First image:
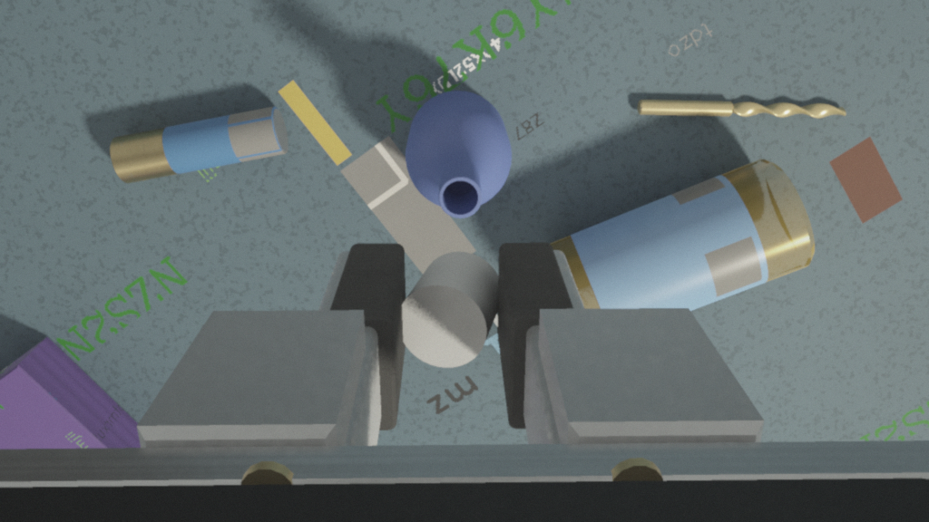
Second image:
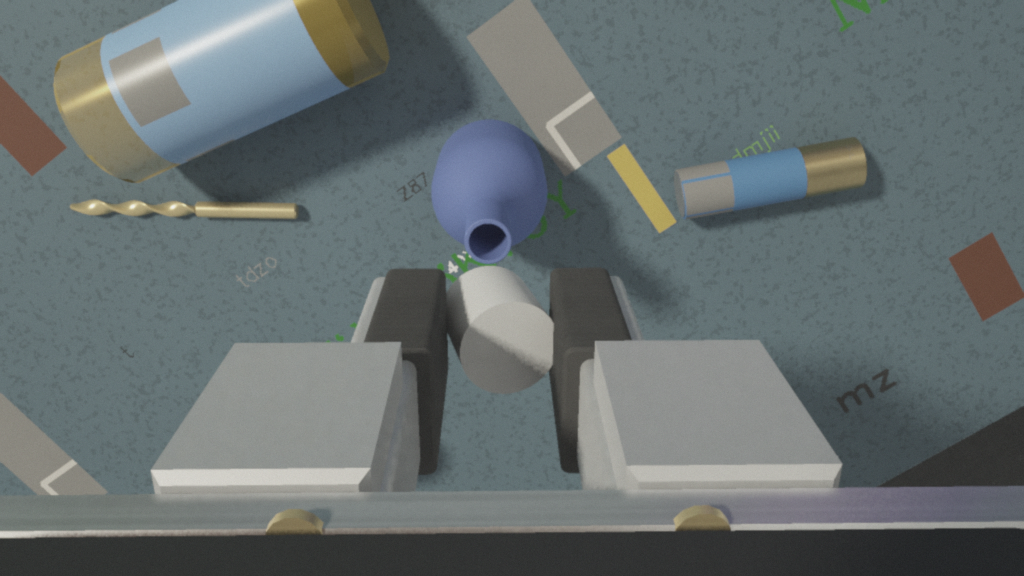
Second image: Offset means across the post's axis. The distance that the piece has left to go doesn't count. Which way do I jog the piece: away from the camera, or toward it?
away

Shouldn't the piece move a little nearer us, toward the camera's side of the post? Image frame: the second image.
No

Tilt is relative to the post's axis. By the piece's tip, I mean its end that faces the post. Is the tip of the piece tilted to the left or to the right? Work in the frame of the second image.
The tip is tilted to the left.

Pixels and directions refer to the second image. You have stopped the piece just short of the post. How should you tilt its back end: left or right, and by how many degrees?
Left, 13°

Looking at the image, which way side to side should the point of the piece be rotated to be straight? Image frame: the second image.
Right
